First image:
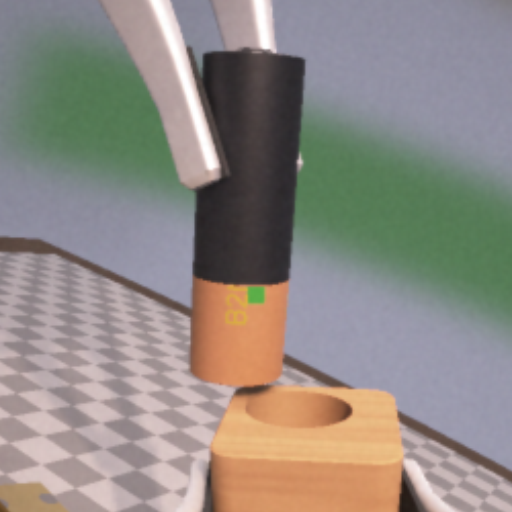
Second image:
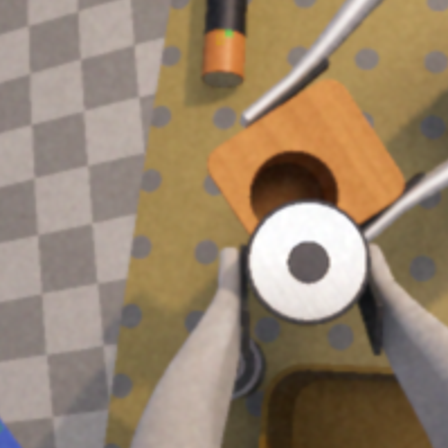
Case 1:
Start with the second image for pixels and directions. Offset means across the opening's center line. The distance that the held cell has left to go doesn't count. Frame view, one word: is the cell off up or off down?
down
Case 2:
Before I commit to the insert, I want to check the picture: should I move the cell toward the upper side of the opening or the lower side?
Move it toward the upper side in the picture.
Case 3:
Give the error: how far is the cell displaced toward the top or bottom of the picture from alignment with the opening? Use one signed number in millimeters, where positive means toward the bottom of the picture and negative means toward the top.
+18.7 mm
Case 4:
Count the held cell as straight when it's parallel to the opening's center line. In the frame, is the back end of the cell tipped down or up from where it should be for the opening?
up
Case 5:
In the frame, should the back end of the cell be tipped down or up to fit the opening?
down
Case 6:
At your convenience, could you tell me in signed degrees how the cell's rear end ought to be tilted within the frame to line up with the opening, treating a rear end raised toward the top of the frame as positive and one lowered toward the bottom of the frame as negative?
-4°
